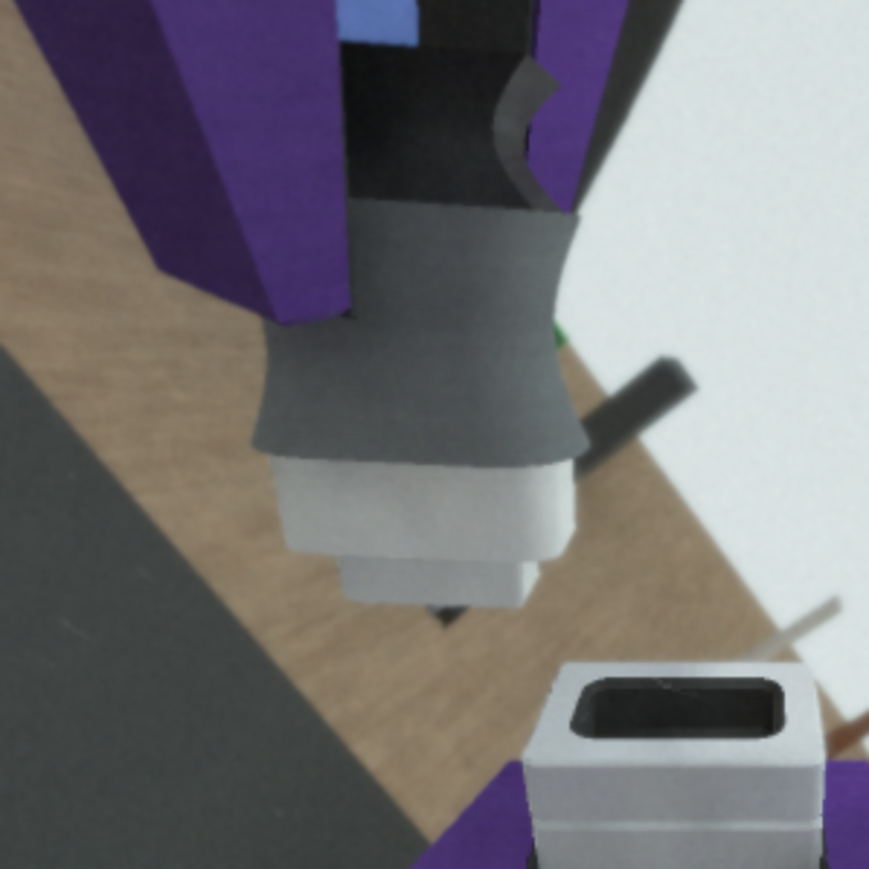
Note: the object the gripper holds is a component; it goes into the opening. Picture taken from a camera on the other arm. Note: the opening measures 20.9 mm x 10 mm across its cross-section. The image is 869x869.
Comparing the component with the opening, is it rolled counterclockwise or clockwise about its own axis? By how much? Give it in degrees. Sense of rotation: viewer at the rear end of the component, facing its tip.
counterclockwise, 1.7°

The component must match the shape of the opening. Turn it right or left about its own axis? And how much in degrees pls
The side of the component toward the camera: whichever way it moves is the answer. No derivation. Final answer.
left, 1.7°

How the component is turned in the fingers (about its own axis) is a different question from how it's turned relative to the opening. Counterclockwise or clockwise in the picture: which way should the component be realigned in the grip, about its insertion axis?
clockwise

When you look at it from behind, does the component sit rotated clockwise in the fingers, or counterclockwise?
counterclockwise

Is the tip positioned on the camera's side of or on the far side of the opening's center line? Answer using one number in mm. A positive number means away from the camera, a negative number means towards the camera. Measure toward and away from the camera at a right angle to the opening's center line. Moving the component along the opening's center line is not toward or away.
+9.9

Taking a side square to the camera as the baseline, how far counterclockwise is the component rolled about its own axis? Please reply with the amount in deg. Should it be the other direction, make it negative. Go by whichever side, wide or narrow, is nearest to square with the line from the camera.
-20.4

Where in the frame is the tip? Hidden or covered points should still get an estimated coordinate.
(445,590)

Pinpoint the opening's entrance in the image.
(680,706)

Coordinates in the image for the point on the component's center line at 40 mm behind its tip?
(395,161)

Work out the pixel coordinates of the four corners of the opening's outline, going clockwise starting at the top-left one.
(592,681), (775,681), (777,733), (574,733)

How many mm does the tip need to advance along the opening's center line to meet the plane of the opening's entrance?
12.3 mm

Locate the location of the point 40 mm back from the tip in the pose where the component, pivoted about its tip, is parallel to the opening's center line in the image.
(363,159)

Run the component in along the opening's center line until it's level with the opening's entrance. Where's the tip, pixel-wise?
(464,689)

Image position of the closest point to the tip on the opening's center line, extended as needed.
(675,605)

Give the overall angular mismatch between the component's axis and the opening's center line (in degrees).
3.6°
